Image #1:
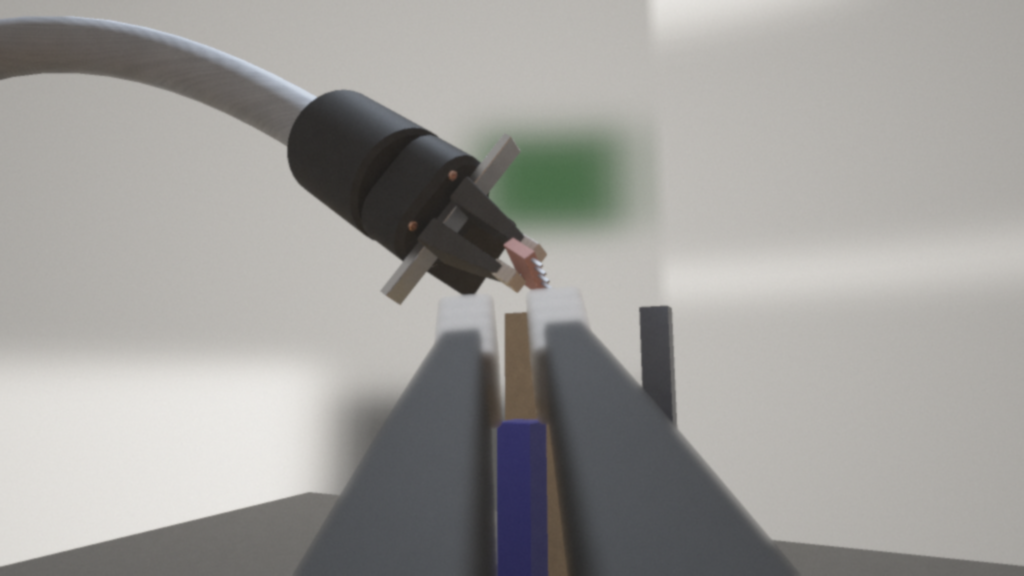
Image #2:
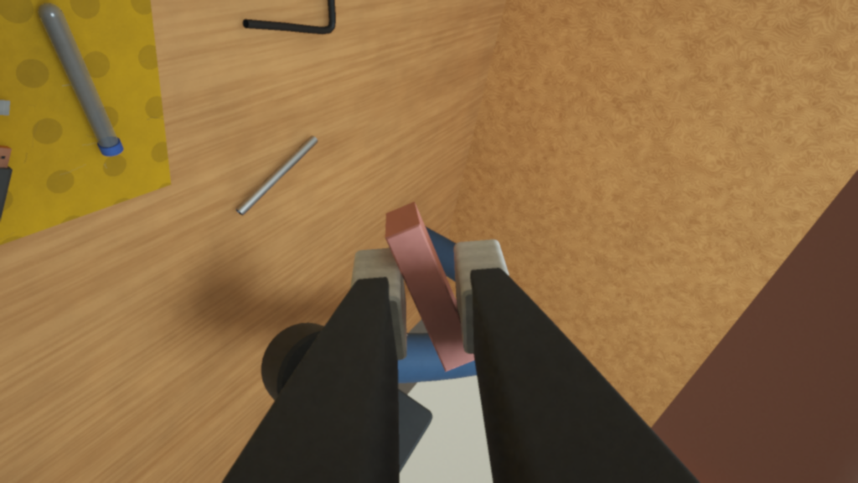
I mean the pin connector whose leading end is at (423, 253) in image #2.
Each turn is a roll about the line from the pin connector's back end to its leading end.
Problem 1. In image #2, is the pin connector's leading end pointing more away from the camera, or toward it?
away
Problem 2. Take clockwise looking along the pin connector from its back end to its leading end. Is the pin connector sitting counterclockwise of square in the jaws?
yes
